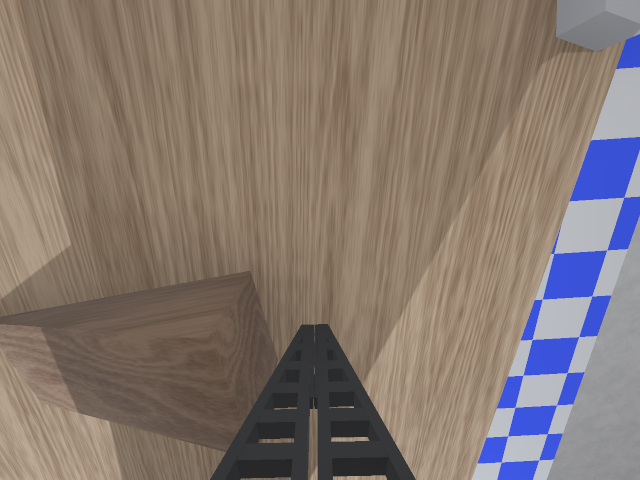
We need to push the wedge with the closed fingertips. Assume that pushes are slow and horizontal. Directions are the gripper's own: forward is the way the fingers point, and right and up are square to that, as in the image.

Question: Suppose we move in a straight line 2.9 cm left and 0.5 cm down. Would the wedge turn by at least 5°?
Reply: No.
